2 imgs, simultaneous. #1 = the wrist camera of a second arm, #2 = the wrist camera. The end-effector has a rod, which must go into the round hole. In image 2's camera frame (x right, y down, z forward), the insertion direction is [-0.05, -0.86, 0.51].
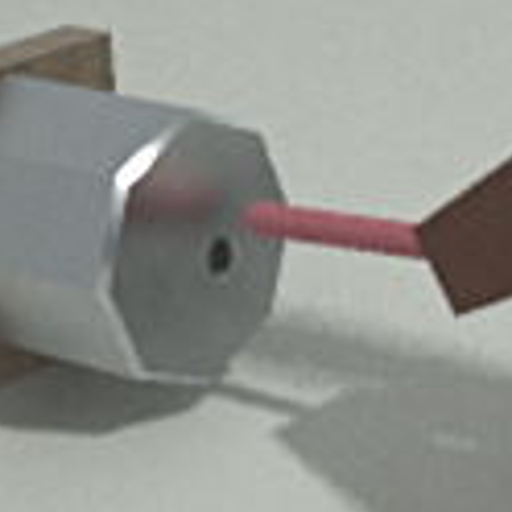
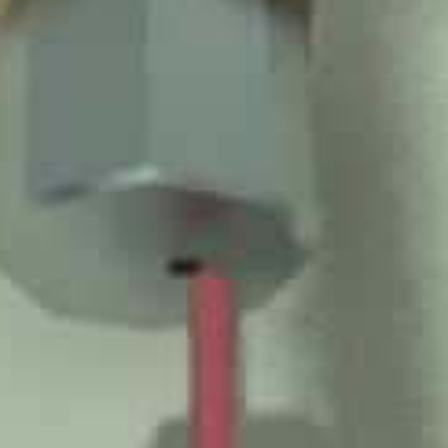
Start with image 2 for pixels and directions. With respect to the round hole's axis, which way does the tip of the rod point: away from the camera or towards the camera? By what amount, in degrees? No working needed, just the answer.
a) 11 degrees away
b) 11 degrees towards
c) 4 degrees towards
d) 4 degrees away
d
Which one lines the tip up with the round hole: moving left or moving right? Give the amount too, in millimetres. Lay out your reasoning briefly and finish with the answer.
Tip at (207, 271), round hole at (186, 270)
Gap along the axis ≈ 3.0 mm
Pushed straight in, it lands at (206, 247)
Its miss has a component of 21.3 px right
Scale that way ≈ 9.2 px/mm
Offset = 21.3 / 9.2 = 2.3 mm
=> left, 2.3 mm
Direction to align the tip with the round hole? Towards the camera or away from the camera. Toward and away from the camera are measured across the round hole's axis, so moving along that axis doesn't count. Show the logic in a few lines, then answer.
Image 2: tip at (207, 271), round hole at (186, 270)
Image 1: tip at (249, 217), round hole at (222, 256)
Let g be the gap along the axis, d the offset away from image 2's camera, and s the offset to the right in image 2
s ≈ 2.3 mm
In image 2 it looks 0.2 mm out along the axis: 0.88 g + 0.47 d = 0.2
In image 1 it looks -5.5 mm across the axis (down is positive): 0.9 d - 0.44 s = -5.5
Solving: g = 2.9 mm, d = -5.0 mm
=> away
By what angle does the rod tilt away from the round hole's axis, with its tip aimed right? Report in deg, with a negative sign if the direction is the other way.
1
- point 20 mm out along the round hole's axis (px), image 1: (346, 285)
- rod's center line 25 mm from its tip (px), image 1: (405, 239)
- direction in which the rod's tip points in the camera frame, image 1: [-0.78, -0.18, 0.60]
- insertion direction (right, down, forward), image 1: [-0.79, -0.23, 0.57]
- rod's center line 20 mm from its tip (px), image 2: (211, 443)
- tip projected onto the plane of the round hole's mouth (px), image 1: (231, 213)
